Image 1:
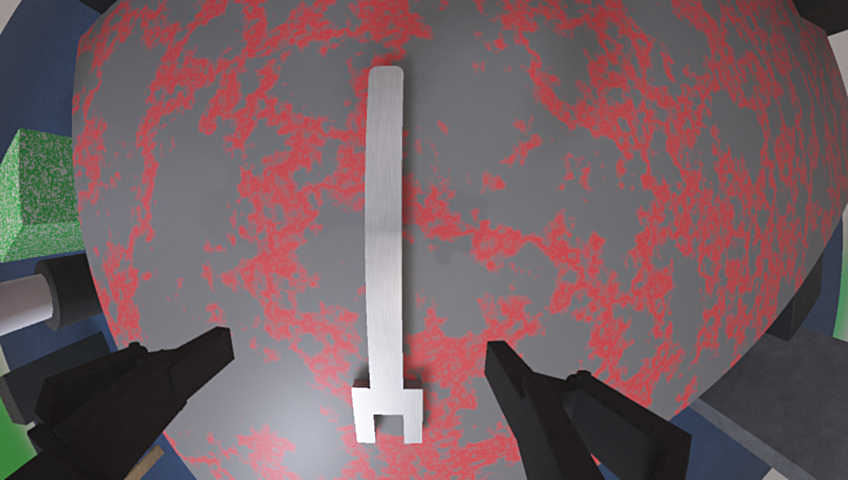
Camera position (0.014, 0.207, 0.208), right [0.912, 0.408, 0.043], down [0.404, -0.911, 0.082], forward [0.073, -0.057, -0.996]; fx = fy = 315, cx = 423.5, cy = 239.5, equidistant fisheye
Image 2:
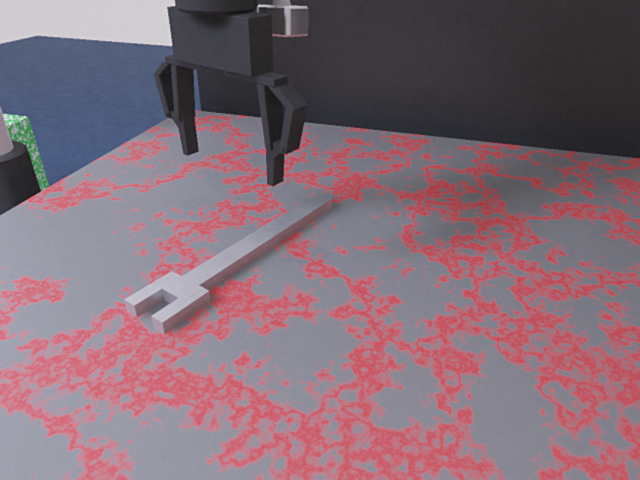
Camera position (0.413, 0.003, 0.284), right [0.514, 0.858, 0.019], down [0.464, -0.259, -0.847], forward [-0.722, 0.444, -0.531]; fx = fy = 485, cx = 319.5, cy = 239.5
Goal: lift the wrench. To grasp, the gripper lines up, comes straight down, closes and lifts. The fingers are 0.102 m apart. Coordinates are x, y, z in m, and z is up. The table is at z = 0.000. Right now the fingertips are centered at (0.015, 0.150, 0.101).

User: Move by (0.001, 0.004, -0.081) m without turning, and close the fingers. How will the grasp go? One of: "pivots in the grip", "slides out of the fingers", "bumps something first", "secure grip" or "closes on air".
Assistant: closes on air

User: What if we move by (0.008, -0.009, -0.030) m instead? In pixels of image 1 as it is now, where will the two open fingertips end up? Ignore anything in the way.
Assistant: (270, 343) and (476, 352)

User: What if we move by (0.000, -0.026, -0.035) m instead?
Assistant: (255, 358) and (446, 370)
